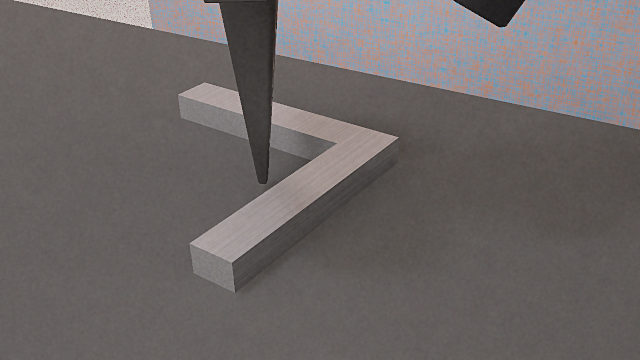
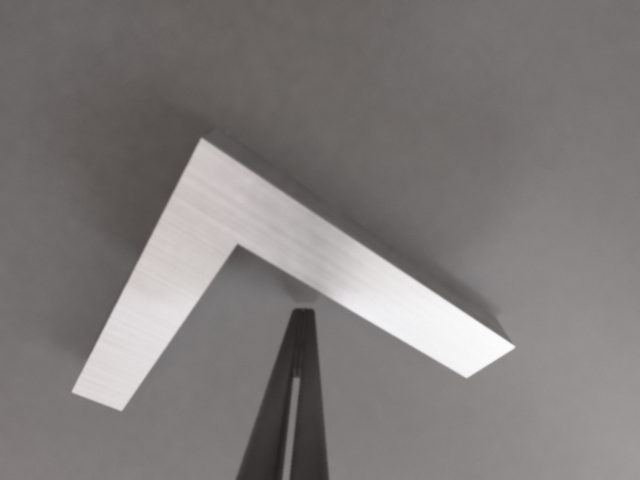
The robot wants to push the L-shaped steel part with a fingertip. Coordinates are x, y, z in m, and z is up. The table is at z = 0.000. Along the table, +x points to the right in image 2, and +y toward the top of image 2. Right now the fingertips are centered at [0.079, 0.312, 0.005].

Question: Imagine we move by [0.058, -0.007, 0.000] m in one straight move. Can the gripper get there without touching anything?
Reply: No
